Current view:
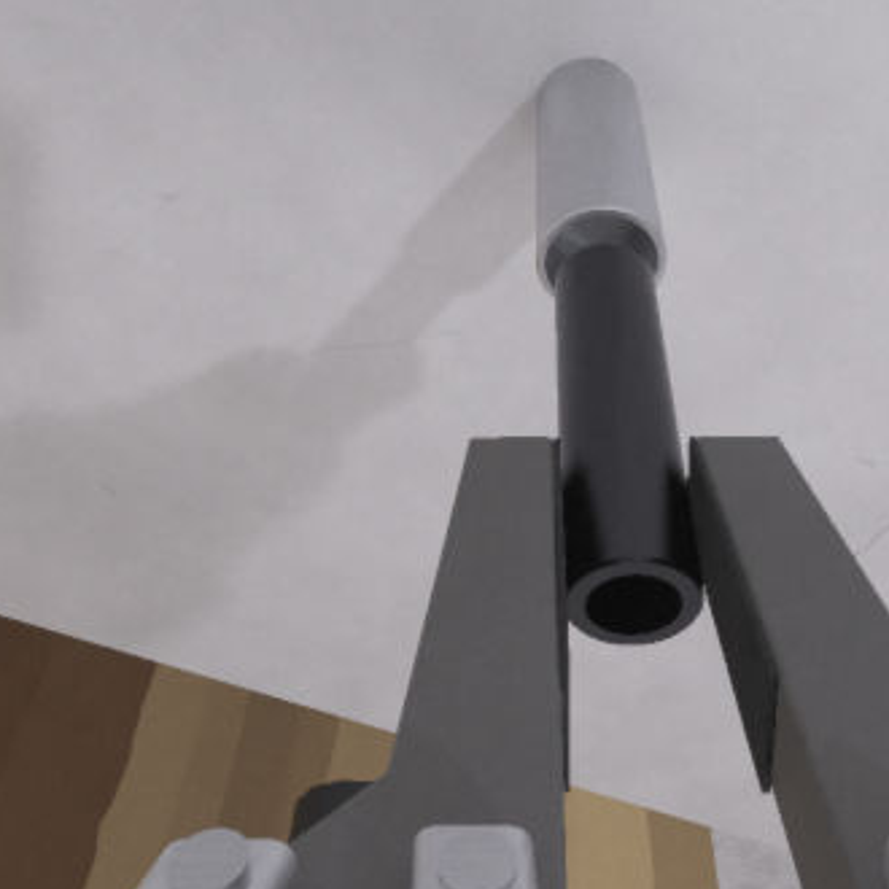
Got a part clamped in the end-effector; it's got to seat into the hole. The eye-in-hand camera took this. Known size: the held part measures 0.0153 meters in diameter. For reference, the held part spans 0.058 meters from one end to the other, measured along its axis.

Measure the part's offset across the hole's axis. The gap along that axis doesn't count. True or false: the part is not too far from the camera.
True
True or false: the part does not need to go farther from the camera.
False
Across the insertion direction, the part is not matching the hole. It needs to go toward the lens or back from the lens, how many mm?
Back from the lens, 0.9 mm.
